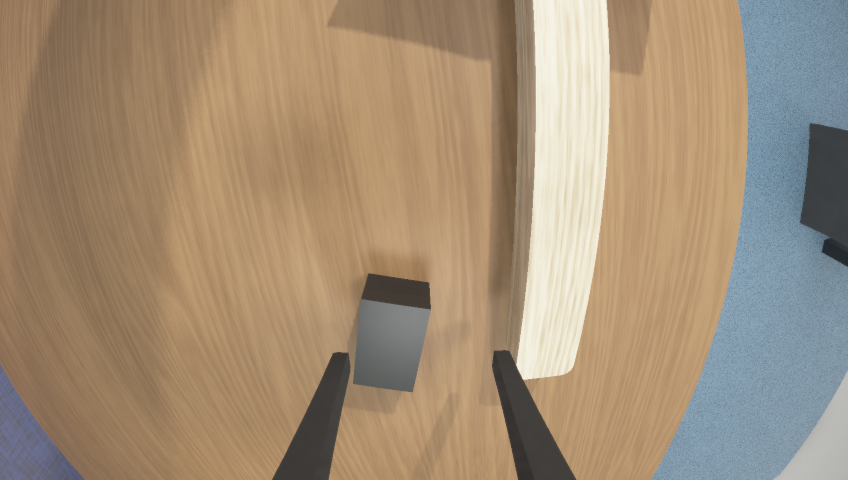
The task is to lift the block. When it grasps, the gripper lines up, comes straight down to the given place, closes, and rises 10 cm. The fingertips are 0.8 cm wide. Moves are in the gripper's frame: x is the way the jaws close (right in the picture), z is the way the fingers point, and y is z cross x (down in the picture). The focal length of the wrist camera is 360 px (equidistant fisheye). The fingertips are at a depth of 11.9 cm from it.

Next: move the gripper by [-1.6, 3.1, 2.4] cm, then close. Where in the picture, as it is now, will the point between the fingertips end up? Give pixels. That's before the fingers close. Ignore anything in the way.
[385, 379]

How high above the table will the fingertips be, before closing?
0.3 cm

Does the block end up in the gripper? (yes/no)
no

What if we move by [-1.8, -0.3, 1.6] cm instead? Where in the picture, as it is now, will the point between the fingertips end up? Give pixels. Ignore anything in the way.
[372, 328]
